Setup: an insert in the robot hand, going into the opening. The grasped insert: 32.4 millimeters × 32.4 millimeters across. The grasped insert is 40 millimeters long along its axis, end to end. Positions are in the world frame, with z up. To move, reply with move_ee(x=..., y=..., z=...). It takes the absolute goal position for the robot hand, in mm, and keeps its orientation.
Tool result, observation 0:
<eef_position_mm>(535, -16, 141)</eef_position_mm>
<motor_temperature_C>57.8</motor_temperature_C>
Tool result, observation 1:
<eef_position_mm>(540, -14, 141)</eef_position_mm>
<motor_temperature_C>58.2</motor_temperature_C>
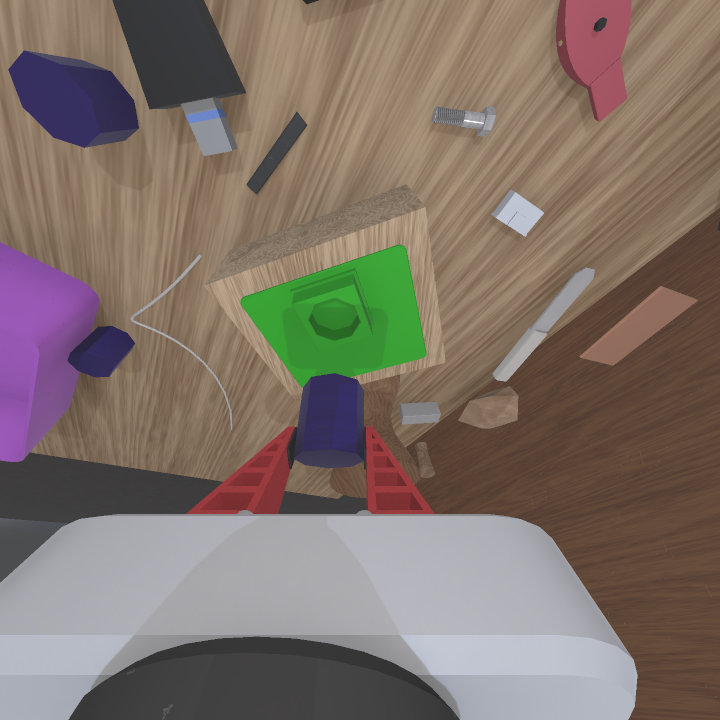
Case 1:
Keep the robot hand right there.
move_ee(x=540, y=-14, z=141)
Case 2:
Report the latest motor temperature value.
58.2 C
